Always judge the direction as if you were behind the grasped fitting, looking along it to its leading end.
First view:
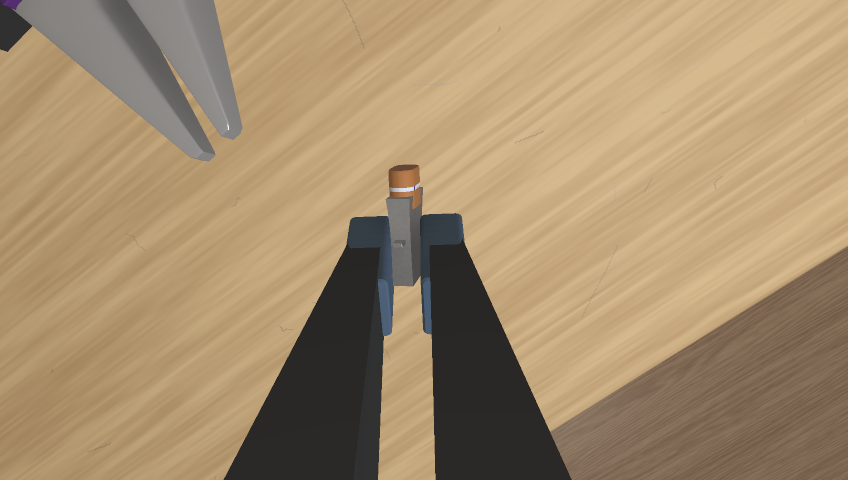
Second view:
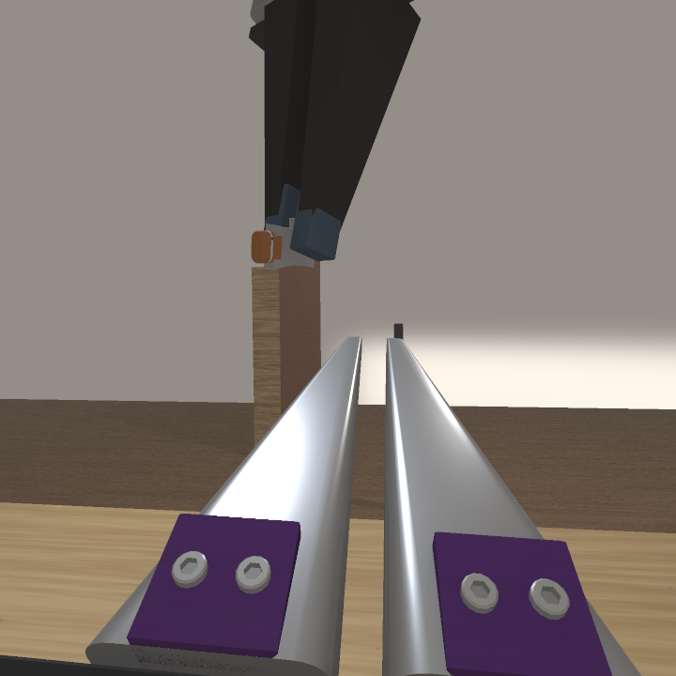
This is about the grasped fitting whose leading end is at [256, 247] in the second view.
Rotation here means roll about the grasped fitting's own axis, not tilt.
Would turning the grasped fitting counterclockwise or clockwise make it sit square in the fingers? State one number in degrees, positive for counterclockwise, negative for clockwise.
-11
